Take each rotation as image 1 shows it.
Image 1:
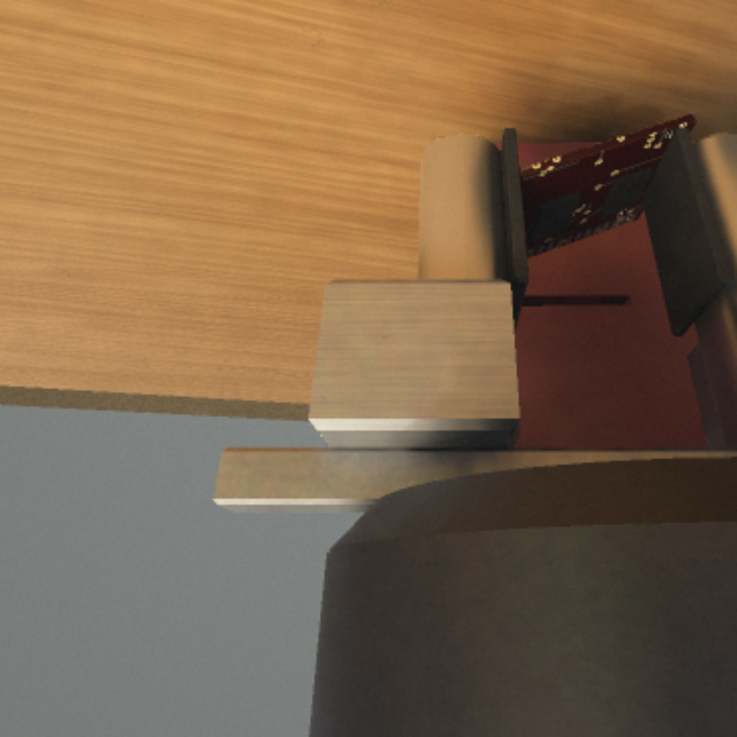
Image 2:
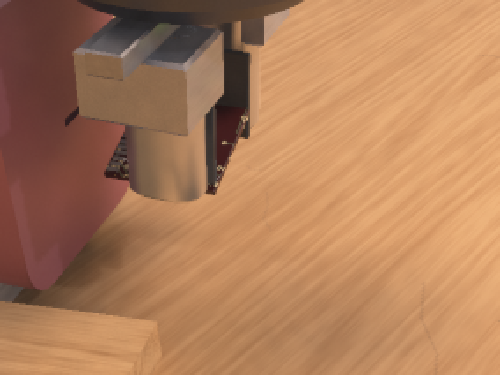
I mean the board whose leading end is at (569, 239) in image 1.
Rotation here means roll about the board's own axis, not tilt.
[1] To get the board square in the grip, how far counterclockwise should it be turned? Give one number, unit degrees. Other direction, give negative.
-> -21
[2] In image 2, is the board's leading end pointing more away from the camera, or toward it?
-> Away
